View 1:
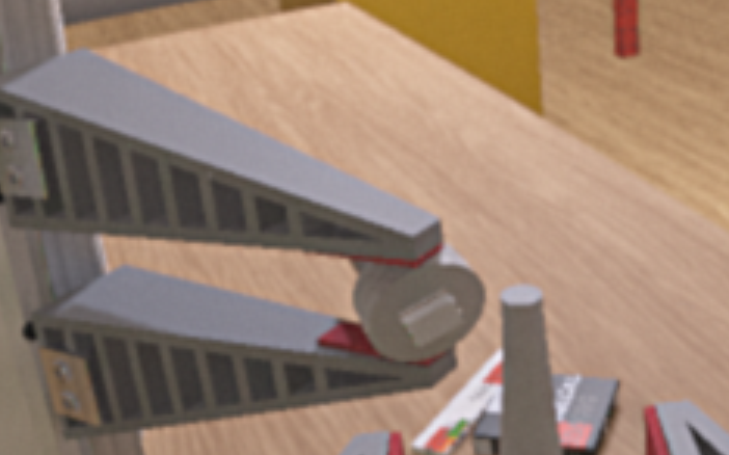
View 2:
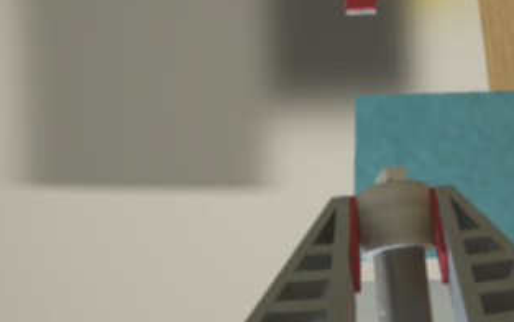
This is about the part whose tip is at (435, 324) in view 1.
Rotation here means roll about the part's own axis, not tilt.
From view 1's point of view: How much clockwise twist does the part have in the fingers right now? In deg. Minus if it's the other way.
-19
